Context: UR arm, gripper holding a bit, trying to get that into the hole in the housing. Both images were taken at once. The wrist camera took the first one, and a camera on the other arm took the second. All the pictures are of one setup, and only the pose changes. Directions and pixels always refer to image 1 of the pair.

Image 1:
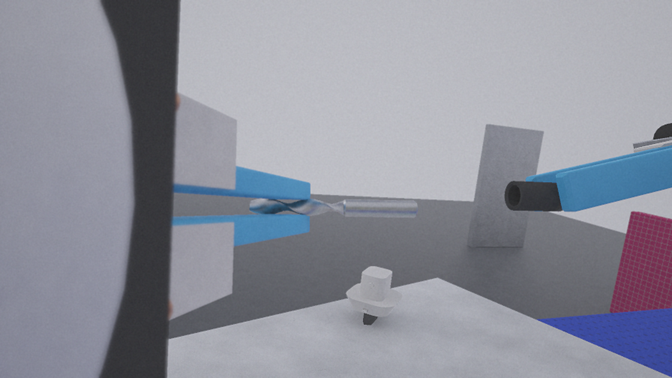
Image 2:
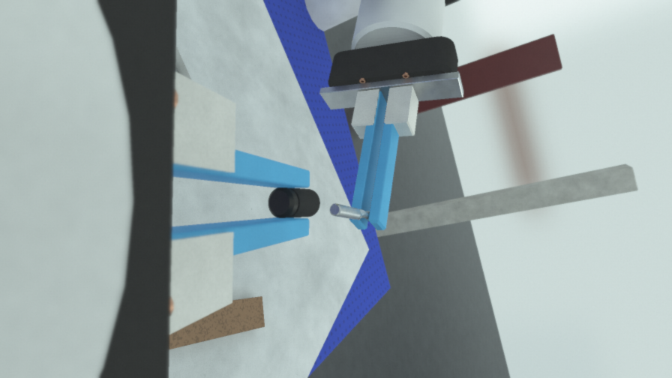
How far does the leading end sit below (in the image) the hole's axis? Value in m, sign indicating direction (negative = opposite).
0.007

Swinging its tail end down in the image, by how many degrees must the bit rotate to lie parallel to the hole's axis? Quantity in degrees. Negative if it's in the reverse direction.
-0.4

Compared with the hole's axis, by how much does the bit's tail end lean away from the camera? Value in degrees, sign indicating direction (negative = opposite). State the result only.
5.5

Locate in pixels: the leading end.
(415, 209)

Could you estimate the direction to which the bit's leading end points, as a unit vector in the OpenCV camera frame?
[0.99, 0.02, 0.10]

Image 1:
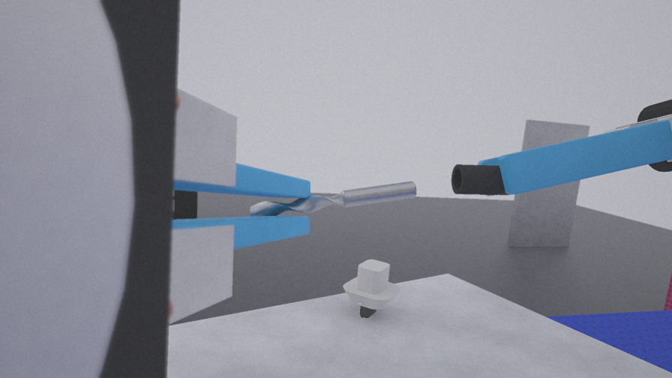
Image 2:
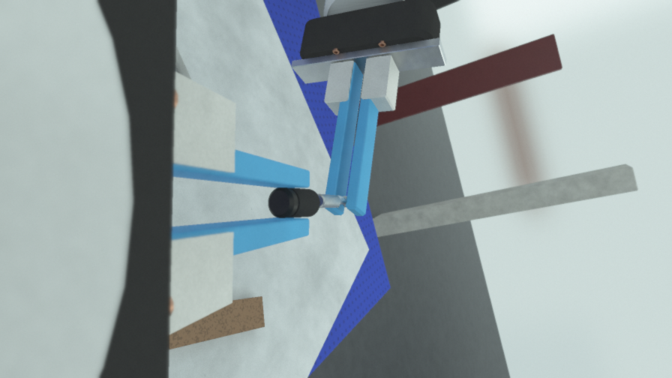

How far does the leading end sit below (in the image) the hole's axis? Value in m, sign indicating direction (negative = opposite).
0.005

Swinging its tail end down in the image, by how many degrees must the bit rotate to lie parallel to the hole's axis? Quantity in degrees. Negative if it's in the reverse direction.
-9.1

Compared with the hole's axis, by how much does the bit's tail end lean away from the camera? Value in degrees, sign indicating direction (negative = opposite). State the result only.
-0.5

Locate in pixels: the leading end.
(414, 189)

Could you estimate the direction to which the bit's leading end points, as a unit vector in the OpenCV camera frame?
[0.99, -0.14, 0.11]

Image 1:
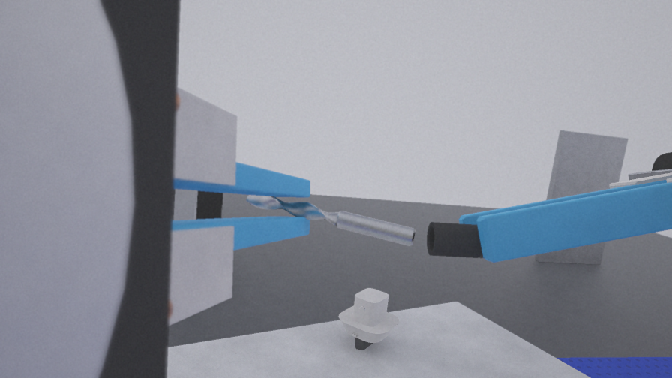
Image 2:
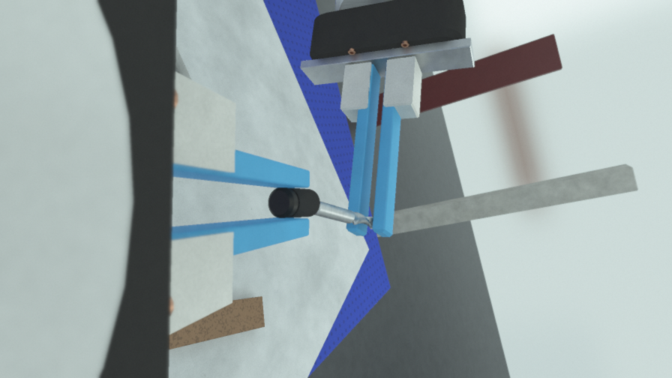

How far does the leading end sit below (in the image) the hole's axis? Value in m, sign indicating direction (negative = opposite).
0.000

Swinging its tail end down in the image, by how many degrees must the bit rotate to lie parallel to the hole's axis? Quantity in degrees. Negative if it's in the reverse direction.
10.7

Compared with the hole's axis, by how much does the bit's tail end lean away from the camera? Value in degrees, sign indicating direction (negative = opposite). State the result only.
9.4

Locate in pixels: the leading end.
(413, 237)

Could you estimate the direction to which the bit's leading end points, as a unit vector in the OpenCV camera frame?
[0.96, 0.23, -0.14]

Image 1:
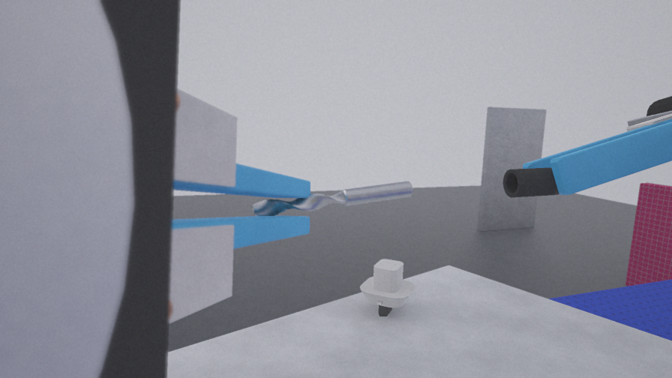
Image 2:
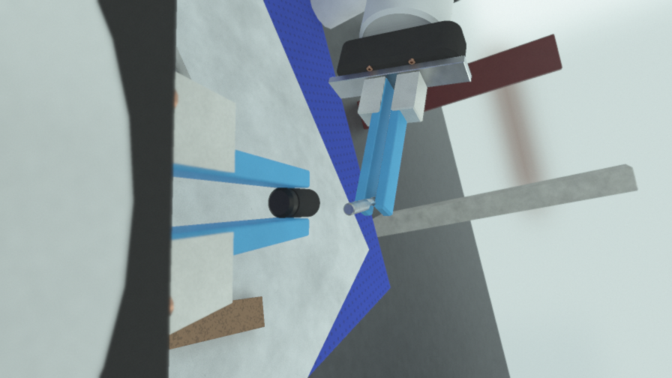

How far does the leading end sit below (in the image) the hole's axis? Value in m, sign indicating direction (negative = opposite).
0.000

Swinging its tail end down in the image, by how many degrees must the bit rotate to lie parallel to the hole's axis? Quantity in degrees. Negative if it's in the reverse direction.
-4.6

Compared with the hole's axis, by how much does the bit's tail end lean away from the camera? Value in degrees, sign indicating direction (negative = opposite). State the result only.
-4.9

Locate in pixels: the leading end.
(410, 188)

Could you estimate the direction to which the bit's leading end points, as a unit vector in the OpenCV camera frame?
[0.96, -0.13, 0.26]

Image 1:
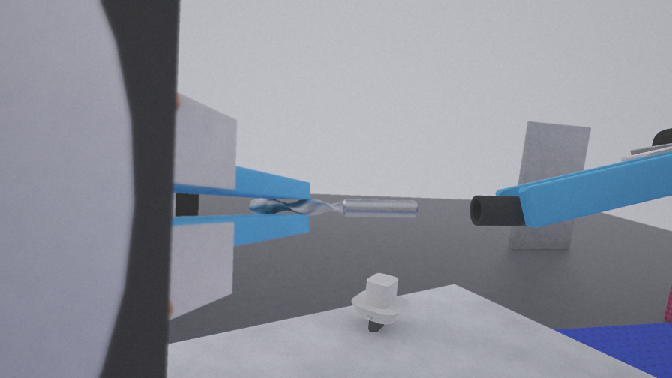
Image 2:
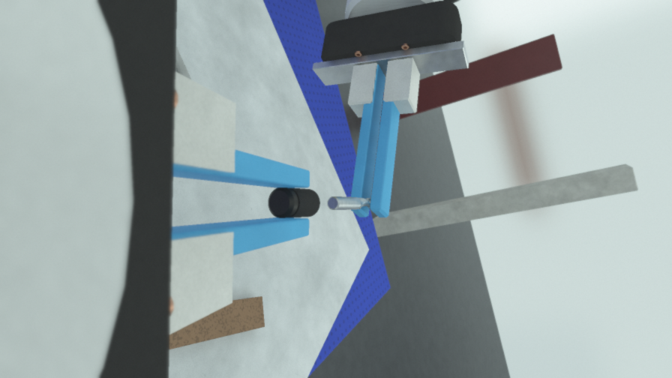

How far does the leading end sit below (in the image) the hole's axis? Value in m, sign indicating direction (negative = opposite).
0.000

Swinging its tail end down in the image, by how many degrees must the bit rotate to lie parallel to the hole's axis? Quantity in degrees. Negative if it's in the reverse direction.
0.0

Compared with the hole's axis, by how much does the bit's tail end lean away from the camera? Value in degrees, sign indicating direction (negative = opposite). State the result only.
0.0

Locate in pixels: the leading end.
(415, 209)

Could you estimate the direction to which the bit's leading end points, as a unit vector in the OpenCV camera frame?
[0.99, 0.02, 0.10]
